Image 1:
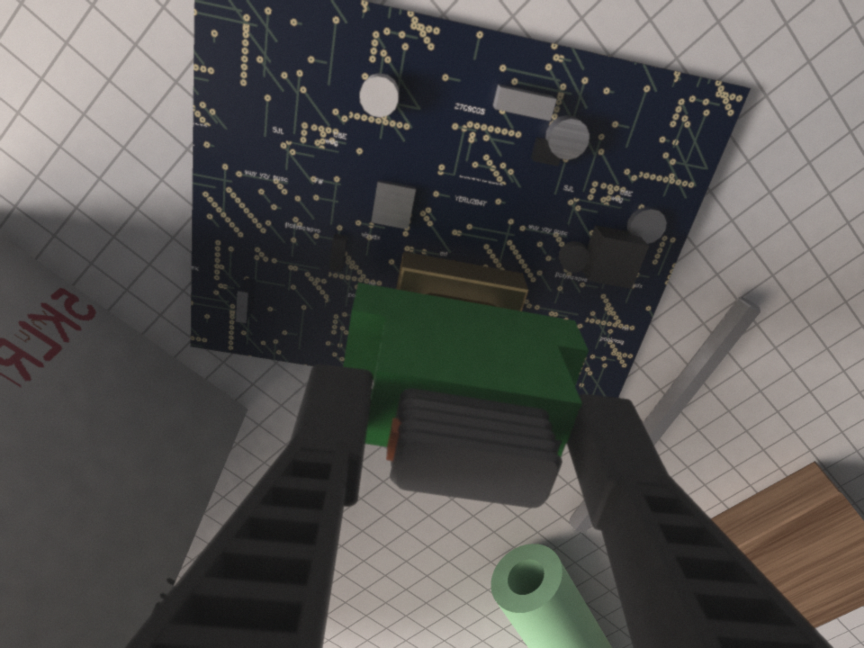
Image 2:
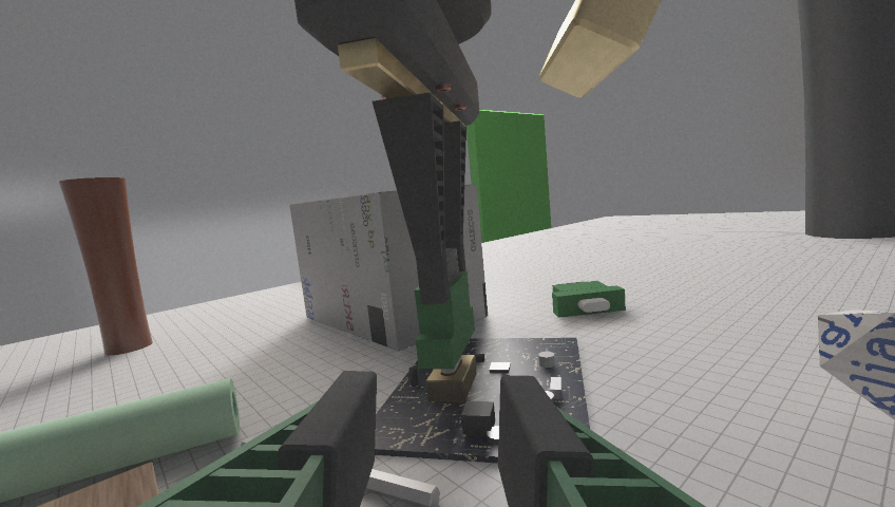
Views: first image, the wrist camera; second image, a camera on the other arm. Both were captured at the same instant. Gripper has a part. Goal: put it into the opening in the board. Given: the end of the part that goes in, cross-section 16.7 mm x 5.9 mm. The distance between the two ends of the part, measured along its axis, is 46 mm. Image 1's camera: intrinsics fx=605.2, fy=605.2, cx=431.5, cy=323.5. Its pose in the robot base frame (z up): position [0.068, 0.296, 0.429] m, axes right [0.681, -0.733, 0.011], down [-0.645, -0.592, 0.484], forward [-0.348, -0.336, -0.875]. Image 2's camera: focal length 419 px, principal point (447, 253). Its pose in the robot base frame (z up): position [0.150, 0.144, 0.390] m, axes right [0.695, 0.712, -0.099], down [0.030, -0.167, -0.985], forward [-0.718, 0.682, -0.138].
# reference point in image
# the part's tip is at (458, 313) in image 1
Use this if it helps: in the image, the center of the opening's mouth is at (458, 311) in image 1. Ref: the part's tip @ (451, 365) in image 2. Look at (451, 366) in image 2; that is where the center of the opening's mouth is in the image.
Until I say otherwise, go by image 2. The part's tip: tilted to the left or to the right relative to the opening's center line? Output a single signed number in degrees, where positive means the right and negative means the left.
0.0
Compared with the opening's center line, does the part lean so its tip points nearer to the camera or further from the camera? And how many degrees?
0.0°
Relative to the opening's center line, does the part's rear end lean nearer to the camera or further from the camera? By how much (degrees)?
0.0°
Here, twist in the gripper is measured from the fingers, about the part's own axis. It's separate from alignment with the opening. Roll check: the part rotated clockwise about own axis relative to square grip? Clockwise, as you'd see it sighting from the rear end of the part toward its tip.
Yes
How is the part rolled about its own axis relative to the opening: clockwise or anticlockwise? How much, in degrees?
0.0°
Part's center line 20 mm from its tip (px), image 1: (464, 368)
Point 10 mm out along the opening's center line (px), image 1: (460, 336)
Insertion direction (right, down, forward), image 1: [-0.01, -0.48, 0.88]
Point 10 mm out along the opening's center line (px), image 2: (449, 343)
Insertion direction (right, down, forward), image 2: [0.10, 0.99, 0.14]
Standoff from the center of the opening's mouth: 0.8 mm
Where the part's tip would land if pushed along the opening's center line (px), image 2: (451, 366)
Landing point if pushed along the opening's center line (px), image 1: (458, 311)
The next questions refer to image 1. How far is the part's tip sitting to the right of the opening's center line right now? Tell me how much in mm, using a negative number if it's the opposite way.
+0.2
